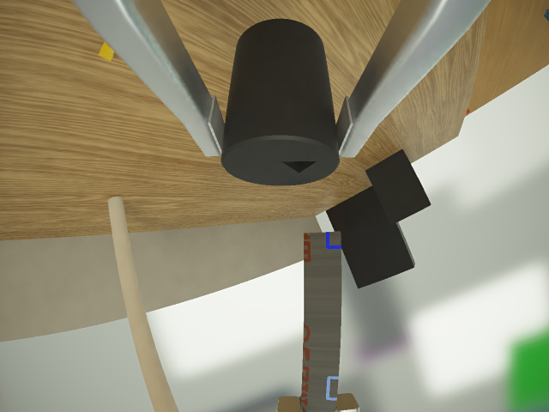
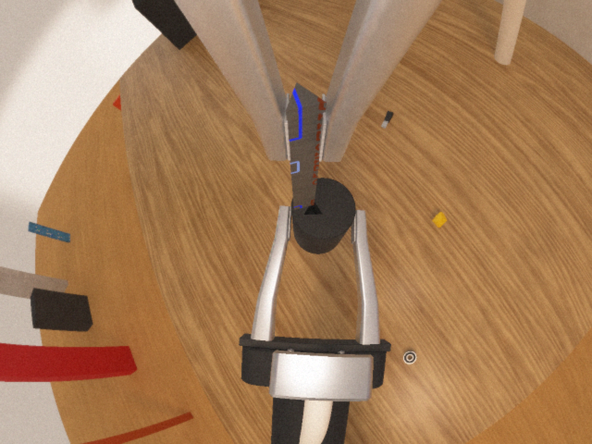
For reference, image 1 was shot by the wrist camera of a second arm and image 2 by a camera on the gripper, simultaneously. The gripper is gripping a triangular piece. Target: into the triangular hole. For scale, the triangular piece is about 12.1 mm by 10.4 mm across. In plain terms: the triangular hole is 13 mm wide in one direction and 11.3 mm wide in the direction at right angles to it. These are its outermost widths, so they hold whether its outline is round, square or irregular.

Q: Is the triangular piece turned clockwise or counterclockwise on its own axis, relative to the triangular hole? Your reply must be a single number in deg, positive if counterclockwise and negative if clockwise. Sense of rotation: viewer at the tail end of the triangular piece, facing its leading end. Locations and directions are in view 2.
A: 15

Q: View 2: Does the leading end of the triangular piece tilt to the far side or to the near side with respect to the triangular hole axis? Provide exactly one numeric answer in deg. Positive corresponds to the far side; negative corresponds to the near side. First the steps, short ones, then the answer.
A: Leading end at (302, 202)
50 mm back along its center line: (302, 160)
If it were straight, that would be at (302, 160)
The difference has a component of 0.2 px to the far side
At about 2.1 px/mm, that's 0.2 / 2.1 = 0.1 mm
Its tail end leans asin(0.1 / 50) = 0° that way
Final answer: 0

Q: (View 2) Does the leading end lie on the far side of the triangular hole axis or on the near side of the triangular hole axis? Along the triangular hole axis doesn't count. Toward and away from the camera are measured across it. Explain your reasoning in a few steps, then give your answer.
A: View 2: leading end at (302, 202), triangular hole at (313, 209)
View 1: leading end at (323, 233), triangular hole at (299, 165)
Let g be the gap along the axis, d the offset away from view 2's camera, and s the offset to the right in view 2
s ≈ -7.2 mm
In view 2 it looks 3.3 mm out along the axis: 0.32 g + 0.95 d + 0.06 s = 3.3
In view 1 it looks 22.4 mm out along the axis: 0.92 g + 0.4 d - 0.05 s = 22.4
Solving: g = 26.1 mm, d = -4.9 mm
Final answer: near side

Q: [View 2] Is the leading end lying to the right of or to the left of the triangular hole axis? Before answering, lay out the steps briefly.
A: Leading end at (302, 202), triangular hole at (313, 209)
Gap along the axis ≈ 26.3 mm
Pushed straight in, it lands at (302, 215)
Its miss has a component of 10.5 px left
Scale that way ≈ 1.46 px/mm
Offset = 10.5 / 1.46 = 7.2 mm
Final answer: left
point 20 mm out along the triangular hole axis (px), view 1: (300, 217)
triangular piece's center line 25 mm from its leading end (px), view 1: (324, 308)
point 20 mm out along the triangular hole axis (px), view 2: (314, 198)
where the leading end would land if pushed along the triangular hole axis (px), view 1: (320, 160)

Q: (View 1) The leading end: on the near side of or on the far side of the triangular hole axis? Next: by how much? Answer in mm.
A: near side, 3.7 mm

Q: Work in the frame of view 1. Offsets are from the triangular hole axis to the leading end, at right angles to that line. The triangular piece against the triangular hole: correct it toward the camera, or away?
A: away
